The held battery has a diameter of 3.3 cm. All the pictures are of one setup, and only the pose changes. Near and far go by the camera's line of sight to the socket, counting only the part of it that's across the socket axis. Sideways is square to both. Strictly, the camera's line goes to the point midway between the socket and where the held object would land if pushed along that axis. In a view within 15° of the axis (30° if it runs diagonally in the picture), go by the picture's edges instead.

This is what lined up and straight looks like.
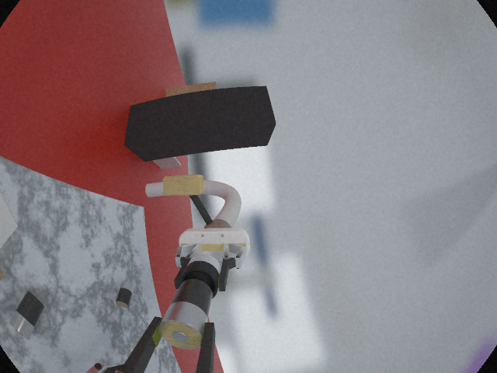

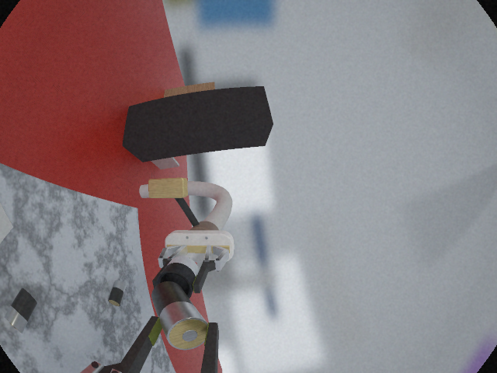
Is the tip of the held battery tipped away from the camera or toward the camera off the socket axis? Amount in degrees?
away, 21°

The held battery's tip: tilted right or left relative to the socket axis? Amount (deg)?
left, 26°

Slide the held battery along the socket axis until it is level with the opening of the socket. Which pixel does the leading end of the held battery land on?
(173, 285)

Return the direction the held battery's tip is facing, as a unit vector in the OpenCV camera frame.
[-0.59, 0.02, 0.80]

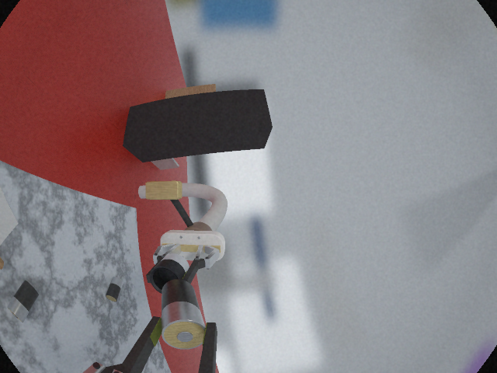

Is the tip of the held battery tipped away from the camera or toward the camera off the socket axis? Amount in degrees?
away, 11°

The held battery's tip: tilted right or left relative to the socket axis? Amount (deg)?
left, 16°

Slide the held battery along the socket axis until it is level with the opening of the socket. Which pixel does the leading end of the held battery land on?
(186, 278)

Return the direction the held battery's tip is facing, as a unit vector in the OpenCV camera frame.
[-0.39, -0.01, 0.92]

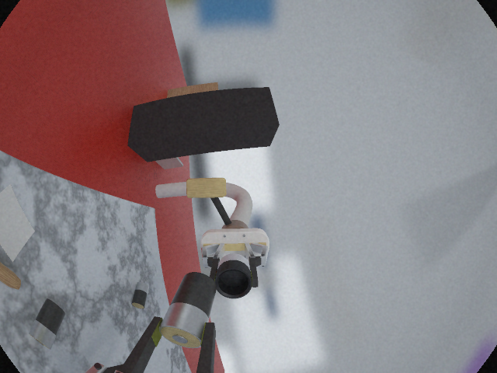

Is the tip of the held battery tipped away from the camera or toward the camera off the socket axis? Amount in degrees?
toward, 14°

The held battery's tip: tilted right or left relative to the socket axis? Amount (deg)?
right, 3°

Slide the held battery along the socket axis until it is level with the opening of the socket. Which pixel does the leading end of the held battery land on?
(204, 271)

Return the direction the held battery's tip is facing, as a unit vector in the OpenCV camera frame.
[0.04, -0.25, 0.97]

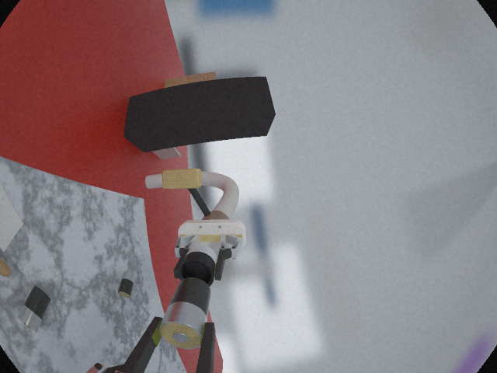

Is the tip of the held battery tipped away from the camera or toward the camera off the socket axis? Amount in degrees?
away, 1°

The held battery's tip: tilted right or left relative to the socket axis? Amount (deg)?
left, 1°

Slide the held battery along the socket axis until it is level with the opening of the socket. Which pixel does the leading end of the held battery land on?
(199, 276)

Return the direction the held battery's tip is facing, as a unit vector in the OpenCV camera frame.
[-0.08, -0.07, 0.99]
